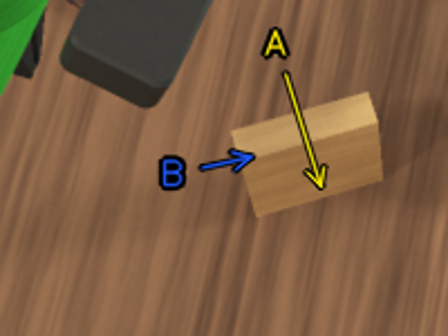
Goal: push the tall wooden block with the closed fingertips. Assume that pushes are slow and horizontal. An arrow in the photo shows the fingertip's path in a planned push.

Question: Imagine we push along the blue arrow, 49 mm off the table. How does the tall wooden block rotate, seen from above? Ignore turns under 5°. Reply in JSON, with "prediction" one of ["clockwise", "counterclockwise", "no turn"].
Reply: {"prediction": "no turn"}

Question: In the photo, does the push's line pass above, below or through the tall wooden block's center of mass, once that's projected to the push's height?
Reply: Through it

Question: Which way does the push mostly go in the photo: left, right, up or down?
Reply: right

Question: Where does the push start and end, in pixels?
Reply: From [202, 167] to [250, 157]
